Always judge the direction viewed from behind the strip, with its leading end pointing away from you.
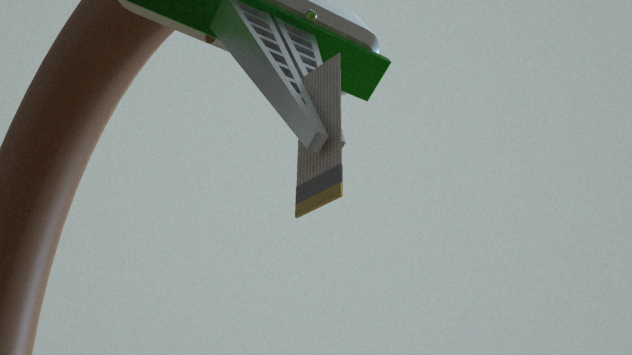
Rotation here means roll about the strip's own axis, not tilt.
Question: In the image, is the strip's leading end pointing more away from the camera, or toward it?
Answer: Toward
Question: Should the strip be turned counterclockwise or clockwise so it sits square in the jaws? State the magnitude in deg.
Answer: 13° clockwise
